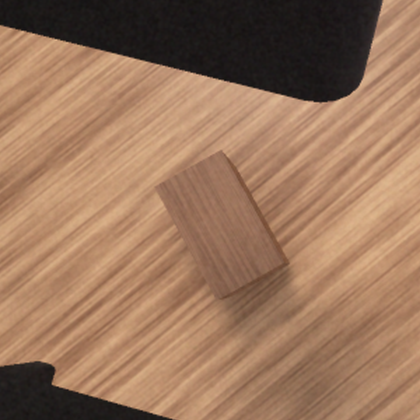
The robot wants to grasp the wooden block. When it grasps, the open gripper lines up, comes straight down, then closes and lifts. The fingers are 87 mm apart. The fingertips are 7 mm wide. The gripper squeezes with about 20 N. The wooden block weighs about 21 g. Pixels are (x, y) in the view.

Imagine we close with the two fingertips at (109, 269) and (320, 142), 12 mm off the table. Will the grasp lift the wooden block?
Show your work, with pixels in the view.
Way in: clear.
The fingers overlap it by 22 mm from their tips.
Width at the pads: 24 mm
Once gripped, the pads press on it head-on.
Weight: about 21 g
Center of mass: (227, 228), 10 mm horizontally from the middle of where it's gripped
The pads can hold that.
Answer: Yes
